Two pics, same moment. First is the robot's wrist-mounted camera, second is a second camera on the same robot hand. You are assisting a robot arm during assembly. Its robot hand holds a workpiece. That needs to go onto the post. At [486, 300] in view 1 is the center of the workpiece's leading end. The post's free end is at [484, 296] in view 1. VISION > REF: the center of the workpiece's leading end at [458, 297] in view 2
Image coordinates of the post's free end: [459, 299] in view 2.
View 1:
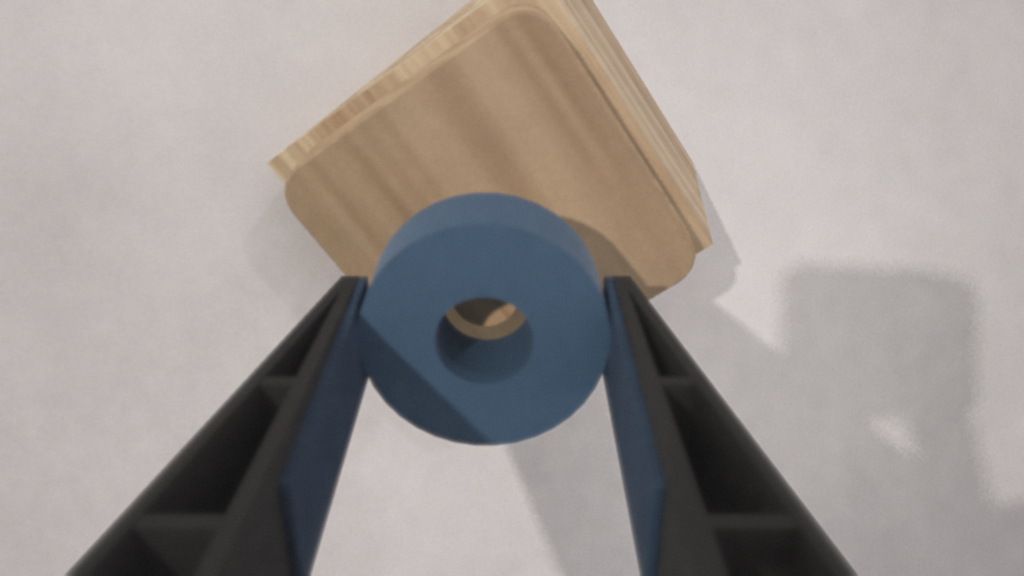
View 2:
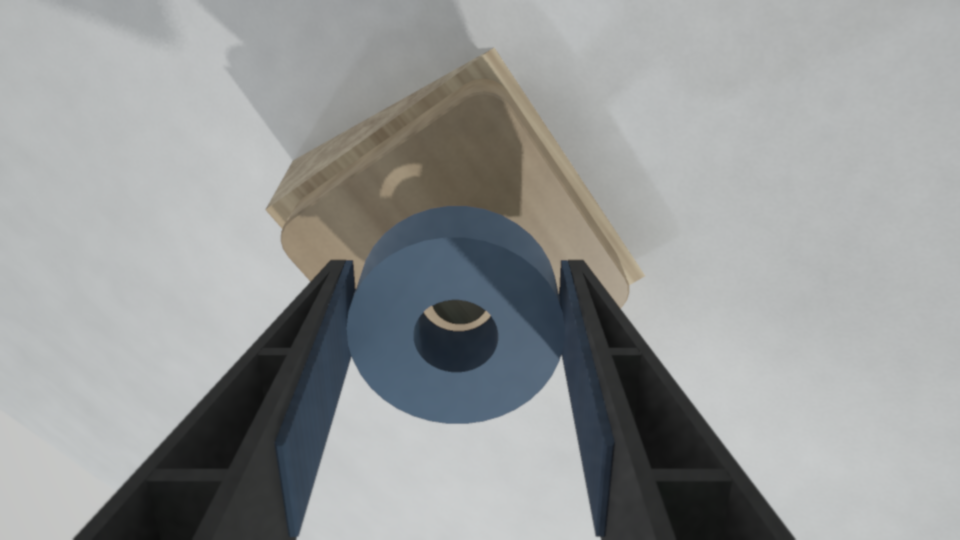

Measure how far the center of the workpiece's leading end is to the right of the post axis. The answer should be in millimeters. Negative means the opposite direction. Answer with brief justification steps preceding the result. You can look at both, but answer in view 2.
Leading end at [458, 297], post at [459, 299]
Gap along the axis ≈ 0.1 mm
Pushed straight on, it lands at [458, 297]
Its miss has a component of 1.9 px to the left
Scale that way ≈ 6.16 px/mm
Offset = 1.9 / 6.16 = 0.3 mm
Final answer: -0.3
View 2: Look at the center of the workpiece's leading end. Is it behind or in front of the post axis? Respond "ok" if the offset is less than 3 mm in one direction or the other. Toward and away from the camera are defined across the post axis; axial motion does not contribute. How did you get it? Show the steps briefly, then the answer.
View 2: leading end at [458, 297], post at [459, 299]
View 1: leading end at [486, 300], post at [484, 296]
Let g be the gap along the axis, d the offset away from view 2's camera, and s the offset to the right in view 2
s ≈ -0.3 mm
In view 2 it looks -0.4 mm out along the axis: 0.48 g + 0.88 d = -0.4
In view 1 it looks 0.5 mm out along the axis: 0.43 g - 0.9 d + 0.01 s = 0.5
Solving: g = 0.1 mm, d = -0.5 mm
Final answer: ok
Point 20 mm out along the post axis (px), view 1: [479, 368]
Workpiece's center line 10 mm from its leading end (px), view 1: [484, 333]
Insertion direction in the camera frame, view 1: [0.00, -0.42, 0.91]
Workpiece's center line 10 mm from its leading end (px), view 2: [456, 329]
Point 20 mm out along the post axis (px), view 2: [456, 369]
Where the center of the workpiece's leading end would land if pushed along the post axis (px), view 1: [486, 299]
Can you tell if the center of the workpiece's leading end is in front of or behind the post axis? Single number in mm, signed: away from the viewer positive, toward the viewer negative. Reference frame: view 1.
+0.5
